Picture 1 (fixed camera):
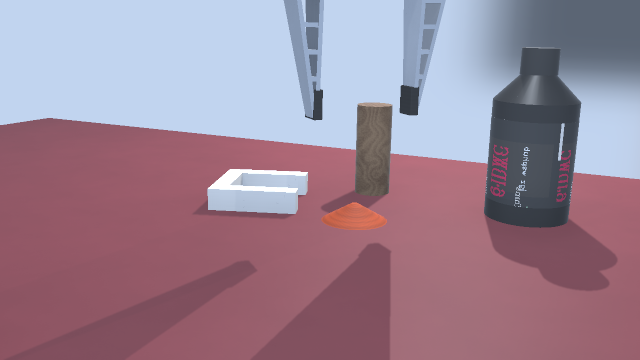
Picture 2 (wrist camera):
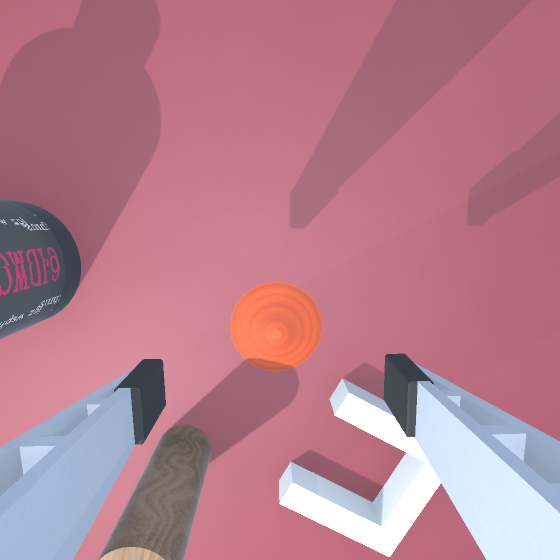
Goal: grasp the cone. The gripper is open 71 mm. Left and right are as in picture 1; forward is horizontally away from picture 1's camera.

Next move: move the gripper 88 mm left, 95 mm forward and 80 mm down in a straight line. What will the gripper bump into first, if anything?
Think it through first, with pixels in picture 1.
Path of the gripper's tip: (362, 116) to (256, 187)
Height above the table: 81 mm to 1 mm
After 122 mm, a finger hits the U-shaped plastic part at (230, 176).
Answer: The U-shaped plastic part
